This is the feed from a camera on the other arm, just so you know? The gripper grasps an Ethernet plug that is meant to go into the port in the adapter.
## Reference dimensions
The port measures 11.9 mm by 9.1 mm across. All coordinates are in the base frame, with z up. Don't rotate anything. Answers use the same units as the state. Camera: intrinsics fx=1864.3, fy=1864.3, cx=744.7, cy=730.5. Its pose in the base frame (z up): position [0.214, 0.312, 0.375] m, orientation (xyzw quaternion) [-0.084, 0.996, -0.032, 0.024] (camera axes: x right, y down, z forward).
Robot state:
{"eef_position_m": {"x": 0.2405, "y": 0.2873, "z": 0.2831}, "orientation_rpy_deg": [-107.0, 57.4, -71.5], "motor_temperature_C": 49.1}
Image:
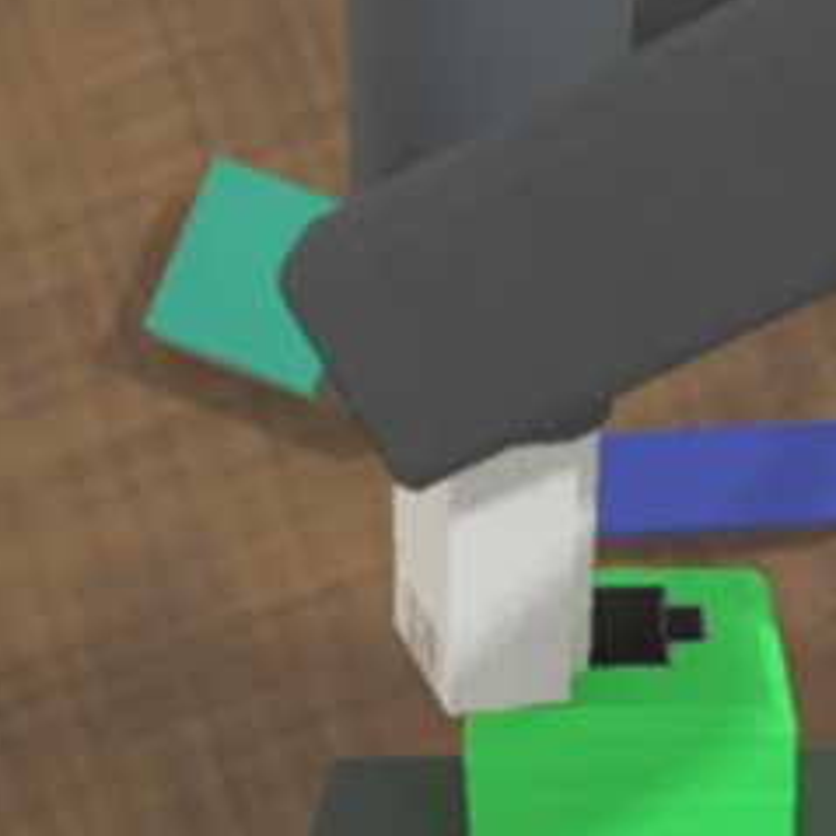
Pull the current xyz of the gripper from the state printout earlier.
{"x": 0.2405, "y": 0.2873, "z": 0.2831}
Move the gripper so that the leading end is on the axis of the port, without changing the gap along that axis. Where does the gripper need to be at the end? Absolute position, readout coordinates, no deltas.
{"x": 0.2349, "y": 0.2828, "z": 0.2767}
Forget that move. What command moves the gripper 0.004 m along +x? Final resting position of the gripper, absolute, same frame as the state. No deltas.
{"x": 0.2445, "y": 0.2873, "z": 0.2831}
